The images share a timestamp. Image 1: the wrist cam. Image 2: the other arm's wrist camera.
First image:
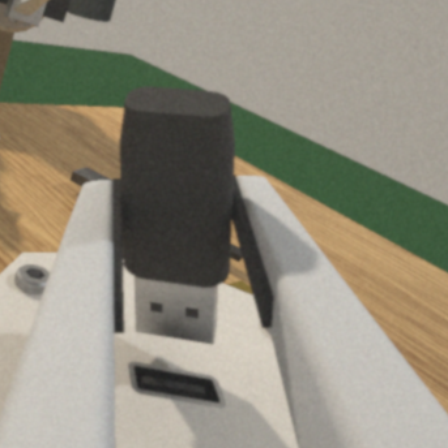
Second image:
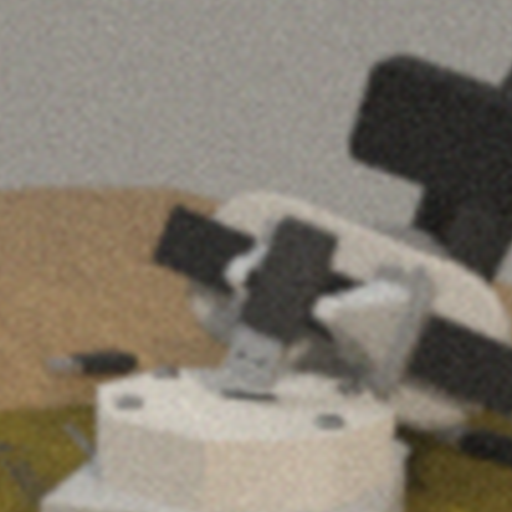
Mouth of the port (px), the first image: (176, 384)
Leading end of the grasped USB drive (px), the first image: (176, 328)
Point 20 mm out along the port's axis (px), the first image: (217, 259)
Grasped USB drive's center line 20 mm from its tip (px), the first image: (176, 219)
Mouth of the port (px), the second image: (249, 396)
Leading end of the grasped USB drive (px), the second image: (245, 382)
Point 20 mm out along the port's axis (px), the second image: (253, 312)
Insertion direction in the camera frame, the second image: [-0.05, 0.98, 0.21]
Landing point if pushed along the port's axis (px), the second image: (245, 403)
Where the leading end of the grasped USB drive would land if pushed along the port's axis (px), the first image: (167, 355)

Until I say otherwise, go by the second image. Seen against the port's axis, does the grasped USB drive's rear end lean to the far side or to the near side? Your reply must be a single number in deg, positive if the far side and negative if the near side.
7

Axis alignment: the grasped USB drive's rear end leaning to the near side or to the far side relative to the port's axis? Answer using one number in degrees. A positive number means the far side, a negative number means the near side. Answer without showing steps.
7

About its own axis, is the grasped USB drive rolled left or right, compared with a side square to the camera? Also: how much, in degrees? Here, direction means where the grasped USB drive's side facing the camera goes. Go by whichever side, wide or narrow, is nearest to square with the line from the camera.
Unclear from this view: probably between 42° left and 4° right. I'd look again from closer, or from another side.

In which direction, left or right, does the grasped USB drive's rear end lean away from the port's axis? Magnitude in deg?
20° right

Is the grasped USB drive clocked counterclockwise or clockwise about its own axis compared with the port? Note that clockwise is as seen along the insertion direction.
Clockwise

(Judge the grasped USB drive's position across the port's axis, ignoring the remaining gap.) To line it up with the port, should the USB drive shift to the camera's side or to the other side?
the other side

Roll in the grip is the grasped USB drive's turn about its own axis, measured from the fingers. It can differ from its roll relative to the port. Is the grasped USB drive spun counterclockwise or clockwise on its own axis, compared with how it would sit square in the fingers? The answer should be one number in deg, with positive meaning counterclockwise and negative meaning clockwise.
-14

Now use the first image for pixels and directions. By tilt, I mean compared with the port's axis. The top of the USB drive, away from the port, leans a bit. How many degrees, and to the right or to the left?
13° to the left

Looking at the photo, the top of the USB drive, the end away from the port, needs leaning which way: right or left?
right
